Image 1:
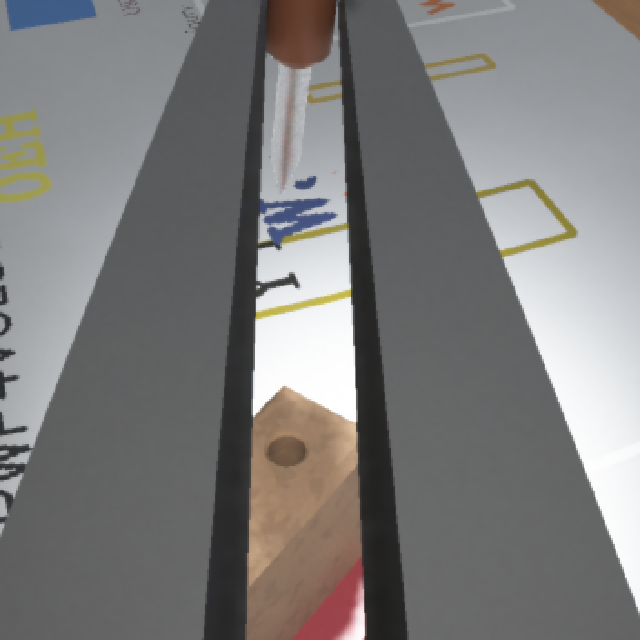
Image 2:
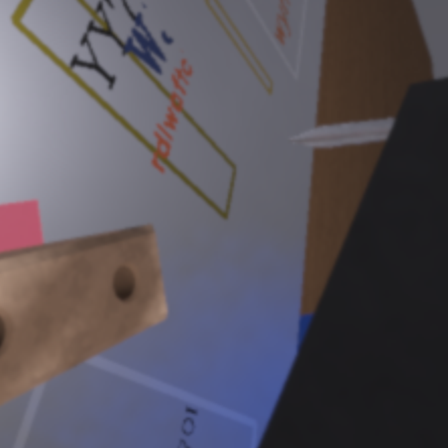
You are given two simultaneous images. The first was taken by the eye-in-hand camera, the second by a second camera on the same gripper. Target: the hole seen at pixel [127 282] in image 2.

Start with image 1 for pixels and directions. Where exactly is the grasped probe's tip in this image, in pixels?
(281, 192)
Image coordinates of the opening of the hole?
(287, 448)
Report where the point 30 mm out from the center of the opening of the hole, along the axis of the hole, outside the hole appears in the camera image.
(283, 312)
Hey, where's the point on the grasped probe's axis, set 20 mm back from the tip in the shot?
(292, 89)
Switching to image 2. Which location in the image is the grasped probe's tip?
(289, 140)
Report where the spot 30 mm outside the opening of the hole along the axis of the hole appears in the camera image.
(287, 254)
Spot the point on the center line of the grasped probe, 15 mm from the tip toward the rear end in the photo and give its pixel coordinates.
(355, 133)
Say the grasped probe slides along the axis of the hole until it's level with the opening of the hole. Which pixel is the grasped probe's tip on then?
(195, 158)
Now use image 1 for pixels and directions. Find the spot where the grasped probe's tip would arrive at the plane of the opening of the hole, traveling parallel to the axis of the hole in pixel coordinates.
(283, 291)
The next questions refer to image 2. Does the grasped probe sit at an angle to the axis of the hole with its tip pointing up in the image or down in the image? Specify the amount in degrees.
4° up
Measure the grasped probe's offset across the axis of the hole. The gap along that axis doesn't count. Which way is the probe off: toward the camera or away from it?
Away from the camera, 27.1 mm.
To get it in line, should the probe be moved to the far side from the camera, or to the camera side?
To the camera side, 27.1 mm.
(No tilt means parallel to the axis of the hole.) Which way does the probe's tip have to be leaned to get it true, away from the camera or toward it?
Away
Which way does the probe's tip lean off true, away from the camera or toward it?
Toward
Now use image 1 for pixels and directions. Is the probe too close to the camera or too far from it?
Too far
